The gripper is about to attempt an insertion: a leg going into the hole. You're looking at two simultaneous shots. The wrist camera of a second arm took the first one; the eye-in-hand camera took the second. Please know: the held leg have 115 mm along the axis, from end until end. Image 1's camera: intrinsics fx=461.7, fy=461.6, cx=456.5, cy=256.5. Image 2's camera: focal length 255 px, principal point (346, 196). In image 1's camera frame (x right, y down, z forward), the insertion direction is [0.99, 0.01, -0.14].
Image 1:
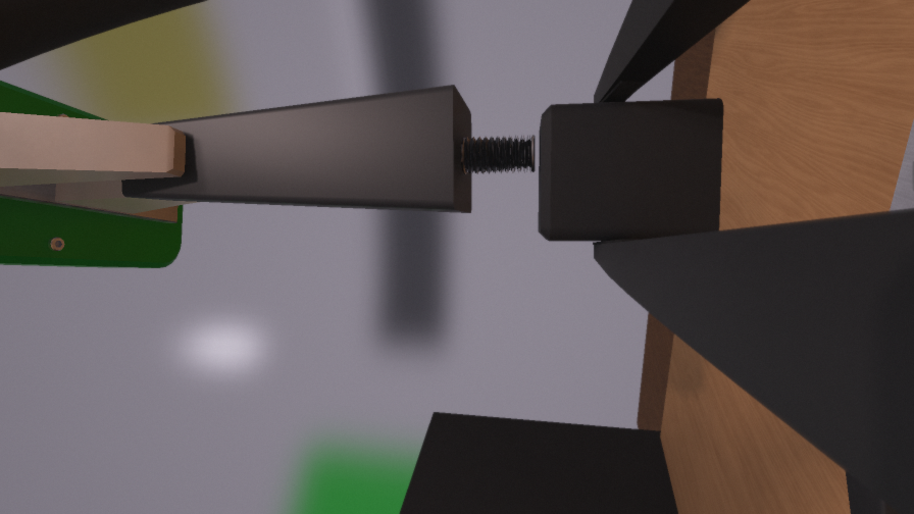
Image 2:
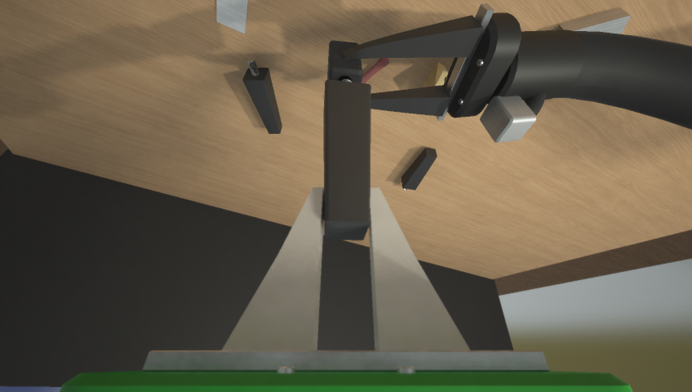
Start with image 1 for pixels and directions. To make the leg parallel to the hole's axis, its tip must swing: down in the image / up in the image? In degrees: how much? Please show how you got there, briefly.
Tip at (534, 153)
50 mm back along its center line: (352, 159)
If it were straight, that would be at (350, 157)
The difference has a component of 1.8 px down in the image
At about 3.7 px/mm, that's 1.8 / 3.7 = 0.5 mm
Its tail end leans asin(0.5 / 50) = 1° that way, so its tip points up in the image
Final answer: down, 1°

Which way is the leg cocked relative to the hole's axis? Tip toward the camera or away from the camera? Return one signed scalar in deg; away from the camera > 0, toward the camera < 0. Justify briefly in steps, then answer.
Tip at (534, 153)
50 mm back along its center line: (352, 159)
If it were straight, that would be at (350, 157)
The difference has a component of 2.1 px away from the camera
At about 1.31 px/mm, that's 2.1 / 1.31 = 1.6 mm
Its tail end leans asin(1.6 / 50) = 2° that way, so its tip points toward the camera
Final answer: -2

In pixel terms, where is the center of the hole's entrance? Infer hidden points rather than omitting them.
(540, 151)

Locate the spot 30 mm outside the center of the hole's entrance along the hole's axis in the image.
(427, 153)

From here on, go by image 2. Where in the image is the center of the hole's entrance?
(344, 82)

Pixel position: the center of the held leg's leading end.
(346, 85)

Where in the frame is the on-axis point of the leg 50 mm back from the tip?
(346, 134)

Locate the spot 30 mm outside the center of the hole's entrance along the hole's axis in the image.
(345, 110)

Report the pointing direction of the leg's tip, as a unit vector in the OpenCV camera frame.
[0.00, -0.84, 0.55]

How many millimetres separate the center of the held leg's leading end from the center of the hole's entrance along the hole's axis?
1.3 mm

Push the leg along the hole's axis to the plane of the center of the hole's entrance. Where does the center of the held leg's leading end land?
(345, 84)

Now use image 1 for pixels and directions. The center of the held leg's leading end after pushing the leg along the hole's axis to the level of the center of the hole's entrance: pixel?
(540, 153)
